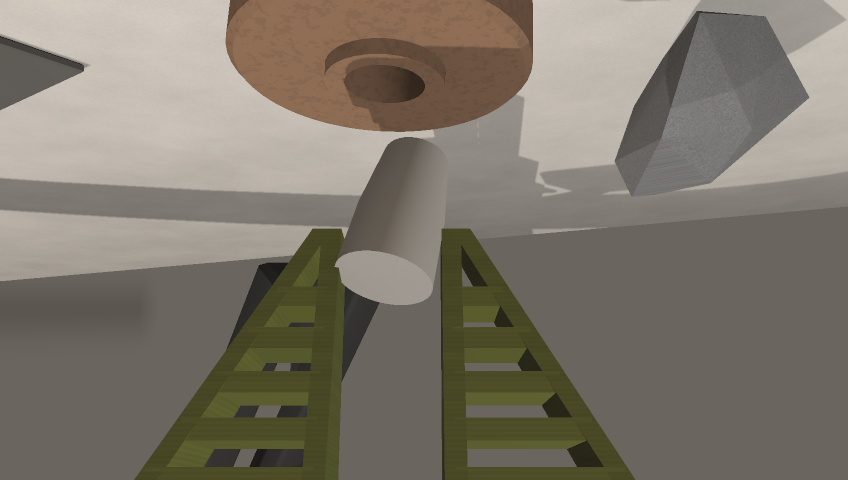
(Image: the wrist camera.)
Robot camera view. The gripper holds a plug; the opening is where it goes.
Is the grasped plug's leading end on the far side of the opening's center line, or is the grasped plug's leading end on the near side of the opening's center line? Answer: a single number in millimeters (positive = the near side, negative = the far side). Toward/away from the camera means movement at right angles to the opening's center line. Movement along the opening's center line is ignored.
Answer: 6.0

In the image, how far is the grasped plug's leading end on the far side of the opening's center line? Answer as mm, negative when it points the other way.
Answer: -6.0

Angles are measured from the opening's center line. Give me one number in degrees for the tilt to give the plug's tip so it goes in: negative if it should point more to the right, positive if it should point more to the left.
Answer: +11°

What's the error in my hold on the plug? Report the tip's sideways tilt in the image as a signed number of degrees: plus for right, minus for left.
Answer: 11°

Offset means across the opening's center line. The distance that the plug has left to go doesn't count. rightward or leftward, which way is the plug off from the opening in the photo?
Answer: rightward

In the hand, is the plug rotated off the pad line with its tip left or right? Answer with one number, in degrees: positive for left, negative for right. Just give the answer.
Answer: -11

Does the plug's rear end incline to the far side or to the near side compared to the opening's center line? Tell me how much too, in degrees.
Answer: near side, 19°

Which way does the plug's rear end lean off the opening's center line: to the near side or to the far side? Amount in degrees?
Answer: near side, 19°
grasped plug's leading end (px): (416, 159)
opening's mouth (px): (384, 85)
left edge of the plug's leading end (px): (384, 153)
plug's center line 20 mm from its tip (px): (387, 266)
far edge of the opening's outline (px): (384, 102)
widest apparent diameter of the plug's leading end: 65 px
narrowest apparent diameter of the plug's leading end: 42 px
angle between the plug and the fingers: 16°
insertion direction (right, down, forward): [0.03, -0.97, 0.25]
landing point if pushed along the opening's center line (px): (419, 69)
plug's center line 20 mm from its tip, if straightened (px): (411, 285)
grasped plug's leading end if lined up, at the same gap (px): (380, 171)
